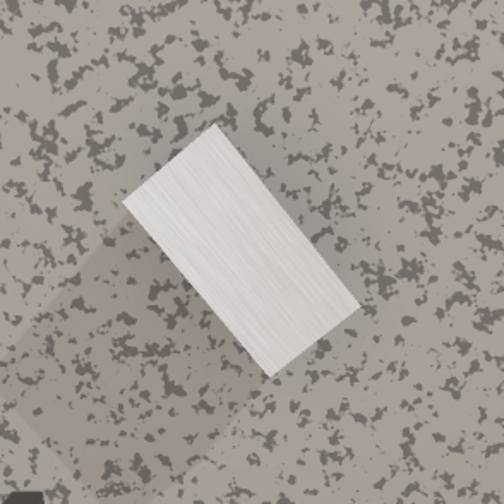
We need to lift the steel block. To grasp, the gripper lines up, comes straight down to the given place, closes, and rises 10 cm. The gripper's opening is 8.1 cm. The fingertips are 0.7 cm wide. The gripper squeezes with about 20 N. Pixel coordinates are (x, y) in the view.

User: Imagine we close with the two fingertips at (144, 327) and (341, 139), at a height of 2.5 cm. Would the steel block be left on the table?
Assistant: No
